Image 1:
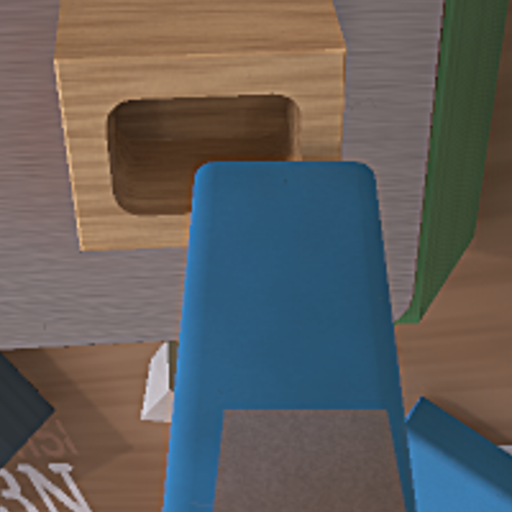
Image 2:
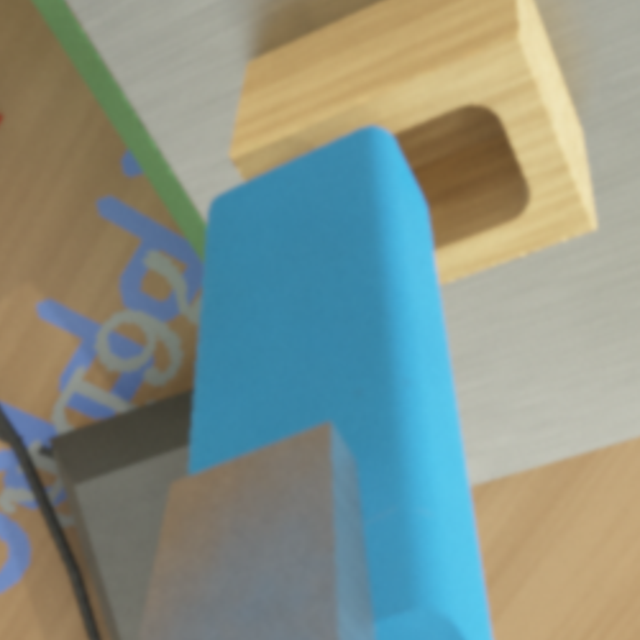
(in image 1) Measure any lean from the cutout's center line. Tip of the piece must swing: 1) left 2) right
1

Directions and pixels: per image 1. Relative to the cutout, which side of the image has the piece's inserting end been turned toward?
Right

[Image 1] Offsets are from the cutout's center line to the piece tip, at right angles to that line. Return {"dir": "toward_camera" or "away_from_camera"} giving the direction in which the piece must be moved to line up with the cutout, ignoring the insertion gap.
{"dir": "toward_camera"}

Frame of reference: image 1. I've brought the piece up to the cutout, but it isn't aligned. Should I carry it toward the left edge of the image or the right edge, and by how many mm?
The left edge, 9.6 mm
